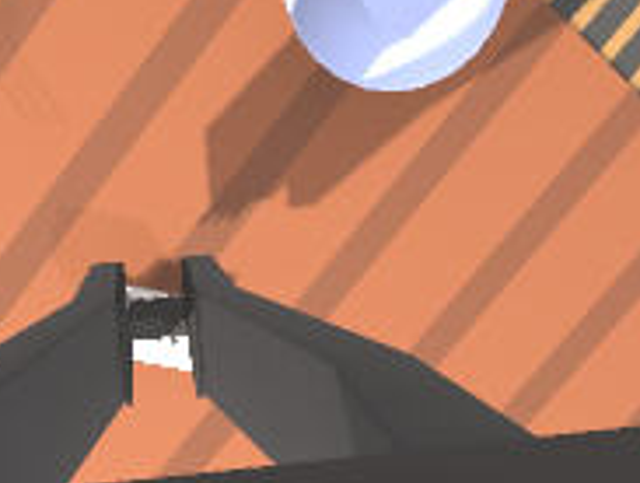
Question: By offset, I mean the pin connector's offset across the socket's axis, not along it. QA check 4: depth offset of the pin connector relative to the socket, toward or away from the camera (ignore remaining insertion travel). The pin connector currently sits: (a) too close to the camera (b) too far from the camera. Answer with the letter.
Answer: a
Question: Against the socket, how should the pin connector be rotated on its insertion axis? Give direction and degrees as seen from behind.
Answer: Clockwise 17°
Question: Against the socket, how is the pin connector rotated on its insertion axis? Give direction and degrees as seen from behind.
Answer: Anticlockwise 17°
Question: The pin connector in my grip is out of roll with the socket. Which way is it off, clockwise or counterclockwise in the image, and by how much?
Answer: Counterclockwise, by 17°.
